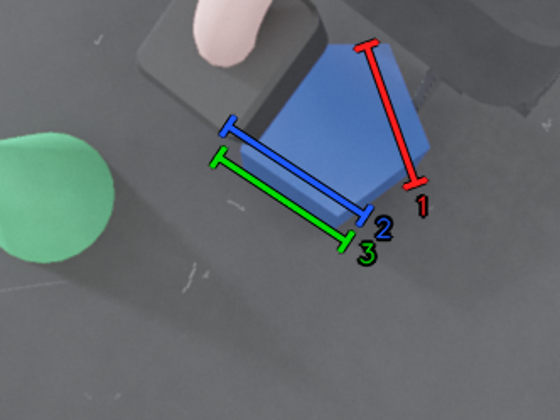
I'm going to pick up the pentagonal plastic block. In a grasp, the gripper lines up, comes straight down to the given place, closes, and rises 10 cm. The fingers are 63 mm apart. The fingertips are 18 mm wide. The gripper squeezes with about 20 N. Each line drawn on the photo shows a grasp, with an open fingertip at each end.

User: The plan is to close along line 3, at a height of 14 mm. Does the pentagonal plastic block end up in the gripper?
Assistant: Yes.
